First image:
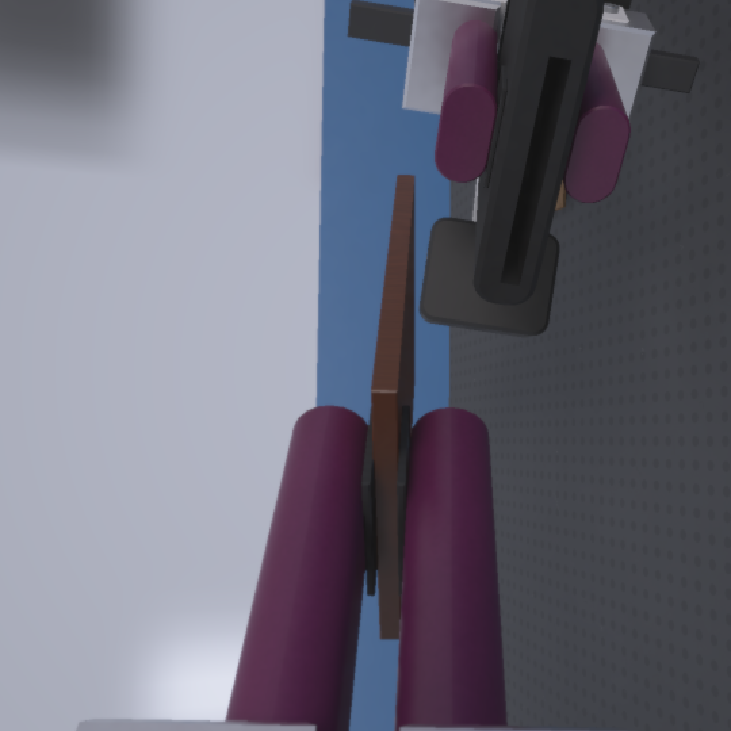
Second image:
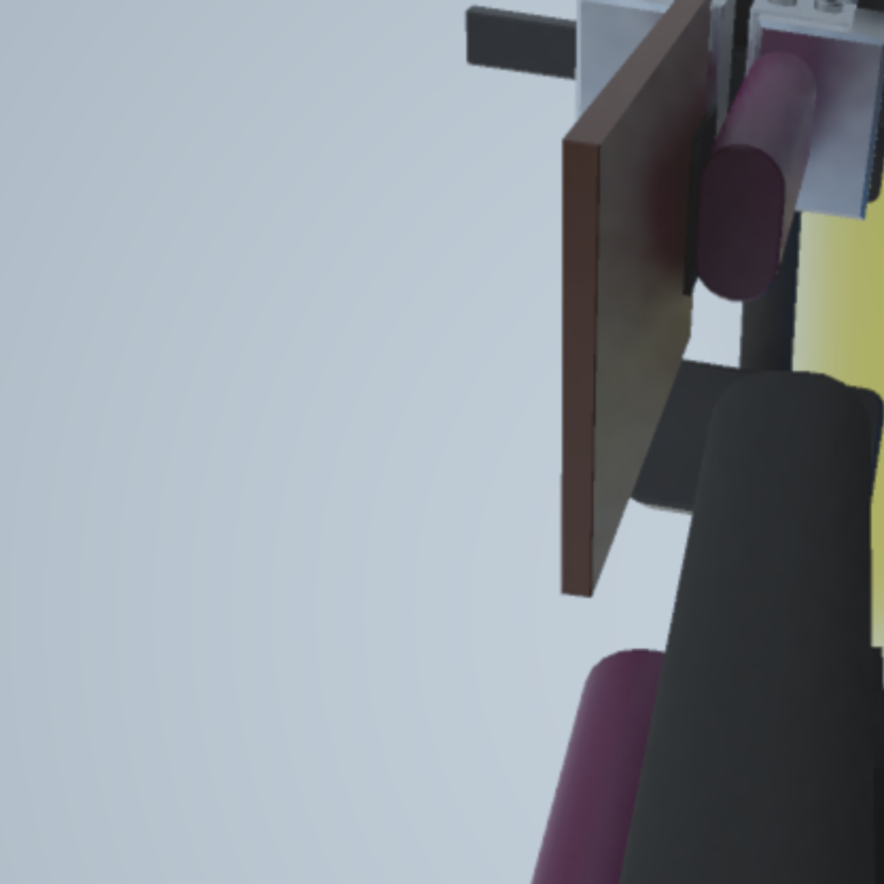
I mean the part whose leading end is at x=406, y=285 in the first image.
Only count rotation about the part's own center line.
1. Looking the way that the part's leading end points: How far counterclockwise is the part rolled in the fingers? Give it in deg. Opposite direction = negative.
0
